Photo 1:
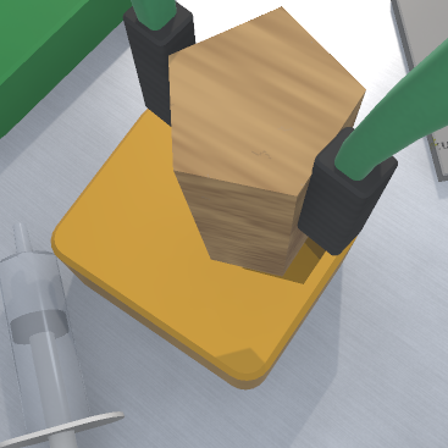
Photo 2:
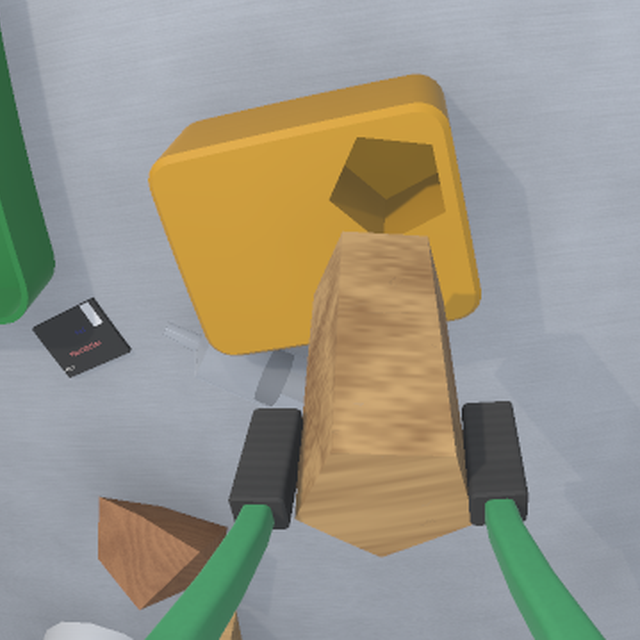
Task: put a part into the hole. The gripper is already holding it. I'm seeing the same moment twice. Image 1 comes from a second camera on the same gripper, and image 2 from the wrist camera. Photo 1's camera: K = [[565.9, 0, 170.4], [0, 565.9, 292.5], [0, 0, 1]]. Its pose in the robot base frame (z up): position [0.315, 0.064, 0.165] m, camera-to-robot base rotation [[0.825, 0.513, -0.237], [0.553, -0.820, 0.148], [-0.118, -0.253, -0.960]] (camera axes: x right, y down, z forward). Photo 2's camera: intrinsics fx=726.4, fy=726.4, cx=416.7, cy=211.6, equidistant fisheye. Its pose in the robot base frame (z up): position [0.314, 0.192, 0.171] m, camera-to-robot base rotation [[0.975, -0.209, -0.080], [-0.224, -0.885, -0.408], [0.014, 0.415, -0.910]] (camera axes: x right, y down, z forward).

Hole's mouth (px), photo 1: (283, 236)
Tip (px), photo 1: (258, 220)
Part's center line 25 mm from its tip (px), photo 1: (257, 187)
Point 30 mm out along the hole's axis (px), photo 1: (292, 196)
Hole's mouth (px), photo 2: (389, 188)
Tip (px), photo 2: (380, 281)
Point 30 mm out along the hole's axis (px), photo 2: (386, 241)
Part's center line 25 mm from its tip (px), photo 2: (382, 354)
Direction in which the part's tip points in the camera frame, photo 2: [-0.06, -0.50, 0.86]
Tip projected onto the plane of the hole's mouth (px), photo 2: (384, 225)
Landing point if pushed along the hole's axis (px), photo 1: (255, 256)

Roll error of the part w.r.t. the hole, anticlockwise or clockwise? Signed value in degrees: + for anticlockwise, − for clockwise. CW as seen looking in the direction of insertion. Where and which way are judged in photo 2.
1

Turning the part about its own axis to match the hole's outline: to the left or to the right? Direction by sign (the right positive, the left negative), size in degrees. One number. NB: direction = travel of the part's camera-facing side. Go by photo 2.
1

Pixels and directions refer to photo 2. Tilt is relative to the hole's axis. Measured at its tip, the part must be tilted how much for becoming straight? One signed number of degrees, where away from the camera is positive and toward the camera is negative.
+5°

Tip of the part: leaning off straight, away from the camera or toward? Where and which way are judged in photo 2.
Toward

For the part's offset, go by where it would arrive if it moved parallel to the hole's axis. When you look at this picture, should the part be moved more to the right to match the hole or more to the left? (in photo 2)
right

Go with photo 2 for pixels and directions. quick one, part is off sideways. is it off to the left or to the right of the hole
to the left

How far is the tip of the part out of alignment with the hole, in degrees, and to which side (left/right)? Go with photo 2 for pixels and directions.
3 degrees, left

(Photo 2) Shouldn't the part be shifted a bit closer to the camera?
Yes

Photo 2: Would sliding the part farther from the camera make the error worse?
Yes
